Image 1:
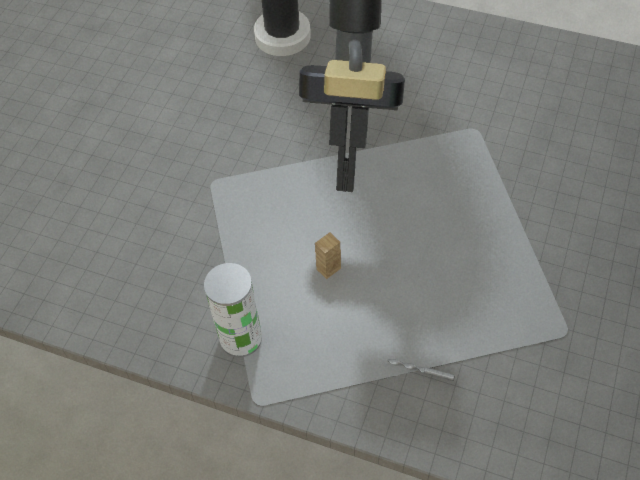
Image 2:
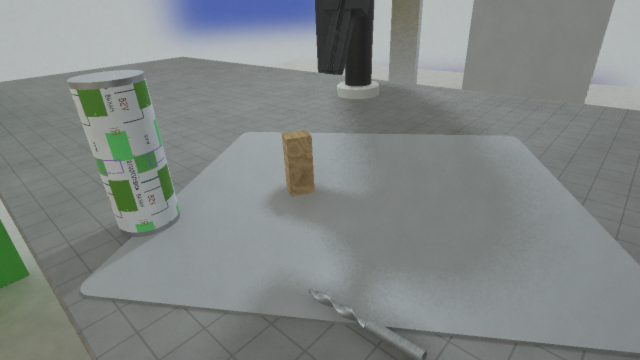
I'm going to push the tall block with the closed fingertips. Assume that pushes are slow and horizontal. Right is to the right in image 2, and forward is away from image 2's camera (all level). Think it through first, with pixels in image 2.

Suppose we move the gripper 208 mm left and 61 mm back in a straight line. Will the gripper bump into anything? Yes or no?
Path of the gripper's tip: (331, 73) to (90, 96)
Height above the table: 115 mm to 115 mm
After 176 mm, a finger hits the can at (140, 88).
Answer: Yes
